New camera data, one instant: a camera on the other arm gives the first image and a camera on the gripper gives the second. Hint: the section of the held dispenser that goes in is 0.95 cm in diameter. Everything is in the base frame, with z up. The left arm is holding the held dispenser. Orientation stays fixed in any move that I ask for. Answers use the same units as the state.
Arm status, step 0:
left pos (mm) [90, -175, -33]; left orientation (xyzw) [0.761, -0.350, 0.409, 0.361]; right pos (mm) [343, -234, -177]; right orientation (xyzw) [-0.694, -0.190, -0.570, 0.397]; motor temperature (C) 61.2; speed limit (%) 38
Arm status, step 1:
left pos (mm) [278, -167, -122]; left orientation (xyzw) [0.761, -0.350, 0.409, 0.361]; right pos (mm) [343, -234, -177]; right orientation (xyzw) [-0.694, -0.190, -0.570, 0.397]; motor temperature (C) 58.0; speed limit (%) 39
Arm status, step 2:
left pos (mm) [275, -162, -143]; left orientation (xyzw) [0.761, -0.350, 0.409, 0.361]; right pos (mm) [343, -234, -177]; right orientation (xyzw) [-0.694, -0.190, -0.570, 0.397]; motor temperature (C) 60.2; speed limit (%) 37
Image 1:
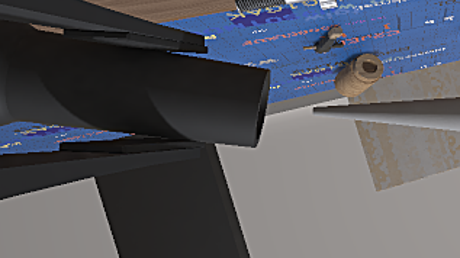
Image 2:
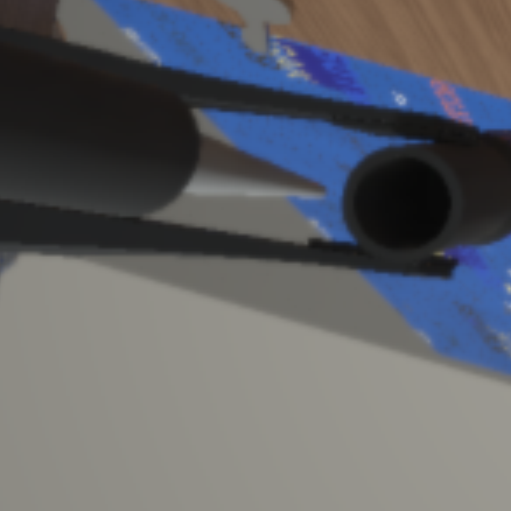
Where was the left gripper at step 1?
[278, -167, -122]
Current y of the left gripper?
-162 mm
